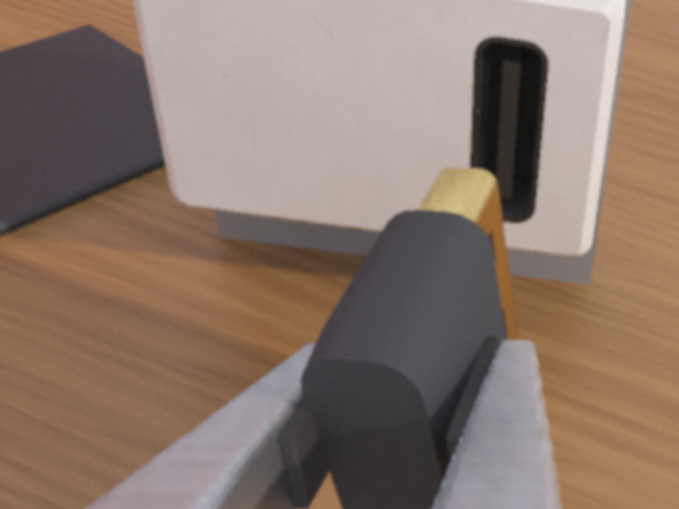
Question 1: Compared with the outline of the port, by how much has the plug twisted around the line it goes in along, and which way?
Anticlockwise, 10.4°.

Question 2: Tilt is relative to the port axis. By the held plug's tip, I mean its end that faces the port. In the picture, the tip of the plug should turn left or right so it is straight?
left

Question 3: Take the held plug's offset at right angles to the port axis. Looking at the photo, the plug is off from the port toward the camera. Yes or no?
No
